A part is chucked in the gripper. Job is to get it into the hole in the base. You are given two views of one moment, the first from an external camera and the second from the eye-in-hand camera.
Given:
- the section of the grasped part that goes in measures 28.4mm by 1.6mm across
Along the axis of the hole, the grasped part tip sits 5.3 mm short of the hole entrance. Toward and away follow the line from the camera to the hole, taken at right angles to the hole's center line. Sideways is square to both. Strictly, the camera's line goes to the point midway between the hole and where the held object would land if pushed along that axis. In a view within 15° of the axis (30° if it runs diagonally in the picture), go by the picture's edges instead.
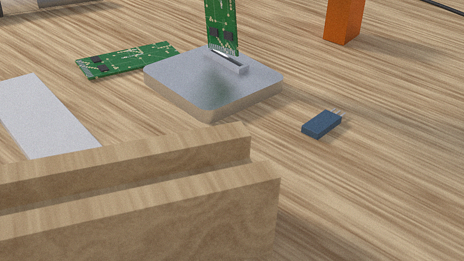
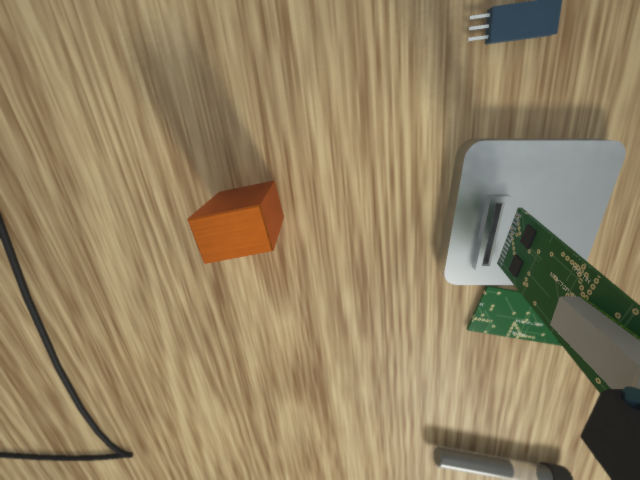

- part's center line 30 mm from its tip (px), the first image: [219, 6]
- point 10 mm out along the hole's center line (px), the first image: [226, 43]
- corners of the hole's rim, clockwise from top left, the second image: [497, 203], [503, 203], [488, 264], [483, 264]
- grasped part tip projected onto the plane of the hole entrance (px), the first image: [223, 59]
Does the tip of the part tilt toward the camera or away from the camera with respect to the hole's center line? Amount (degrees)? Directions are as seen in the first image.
toward, 7 deg
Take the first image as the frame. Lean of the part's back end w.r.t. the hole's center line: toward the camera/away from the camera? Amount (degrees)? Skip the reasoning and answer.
away, 7 deg
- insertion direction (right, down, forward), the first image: [-0.04, 0.82, 0.57]
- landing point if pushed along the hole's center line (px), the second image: [501, 232]
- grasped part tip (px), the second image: [508, 236]
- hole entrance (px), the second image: [492, 235]
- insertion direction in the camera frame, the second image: [0.00, -0.39, 0.92]
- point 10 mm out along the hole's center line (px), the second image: [505, 244]
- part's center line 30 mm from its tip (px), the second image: [551, 281]
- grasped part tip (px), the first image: [223, 52]
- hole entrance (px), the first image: [225, 57]
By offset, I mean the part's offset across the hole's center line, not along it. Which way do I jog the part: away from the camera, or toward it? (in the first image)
away
